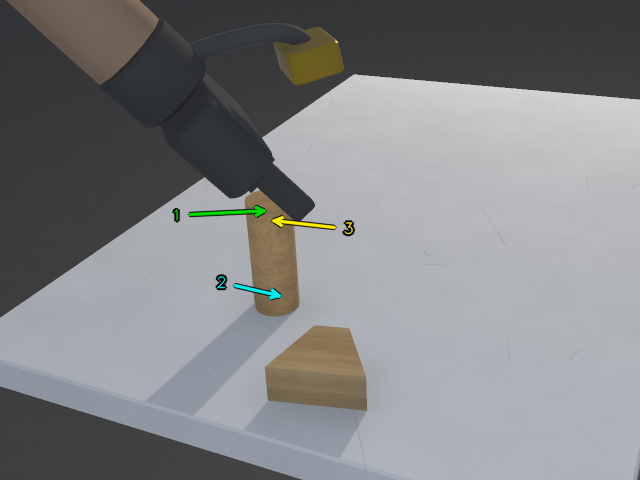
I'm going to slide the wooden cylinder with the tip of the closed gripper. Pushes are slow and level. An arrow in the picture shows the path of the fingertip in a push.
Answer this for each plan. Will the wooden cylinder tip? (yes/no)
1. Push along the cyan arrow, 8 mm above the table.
no
